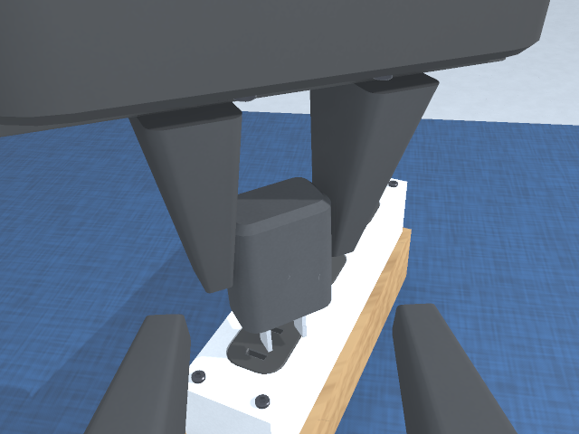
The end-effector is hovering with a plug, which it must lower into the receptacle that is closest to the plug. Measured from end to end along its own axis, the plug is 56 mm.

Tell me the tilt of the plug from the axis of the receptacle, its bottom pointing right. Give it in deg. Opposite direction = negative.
1

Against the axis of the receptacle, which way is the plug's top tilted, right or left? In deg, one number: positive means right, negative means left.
-1

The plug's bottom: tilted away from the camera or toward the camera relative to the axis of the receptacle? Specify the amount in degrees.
0°

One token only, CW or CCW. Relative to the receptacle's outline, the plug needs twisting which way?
CCW

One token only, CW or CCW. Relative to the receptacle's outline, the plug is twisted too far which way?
CW

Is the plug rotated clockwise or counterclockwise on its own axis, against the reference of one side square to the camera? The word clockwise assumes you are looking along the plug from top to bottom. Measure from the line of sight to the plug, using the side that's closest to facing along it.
counterclockwise

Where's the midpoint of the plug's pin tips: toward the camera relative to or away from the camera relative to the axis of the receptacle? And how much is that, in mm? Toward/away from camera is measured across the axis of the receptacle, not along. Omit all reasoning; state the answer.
3.8 mm toward

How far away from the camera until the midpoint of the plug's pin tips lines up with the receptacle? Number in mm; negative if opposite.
3.8

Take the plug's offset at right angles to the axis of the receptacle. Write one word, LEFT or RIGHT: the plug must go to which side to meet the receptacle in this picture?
LEFT

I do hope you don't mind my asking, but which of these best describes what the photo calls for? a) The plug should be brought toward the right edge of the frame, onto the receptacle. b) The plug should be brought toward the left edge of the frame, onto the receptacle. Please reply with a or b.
b
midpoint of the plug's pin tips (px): (283, 338)
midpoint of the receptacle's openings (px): (265, 340)
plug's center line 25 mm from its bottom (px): (279, 282)
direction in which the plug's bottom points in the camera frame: [0.05, 0.82, 0.57]
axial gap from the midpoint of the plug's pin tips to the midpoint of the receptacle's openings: 4.6 mm
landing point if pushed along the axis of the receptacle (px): (284, 347)
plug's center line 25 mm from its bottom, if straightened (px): (280, 282)
